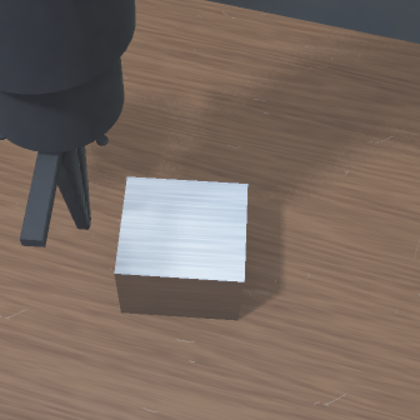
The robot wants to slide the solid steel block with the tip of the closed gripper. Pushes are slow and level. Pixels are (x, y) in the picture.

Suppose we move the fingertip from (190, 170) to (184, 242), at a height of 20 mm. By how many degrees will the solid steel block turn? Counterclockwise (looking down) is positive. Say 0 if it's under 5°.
0
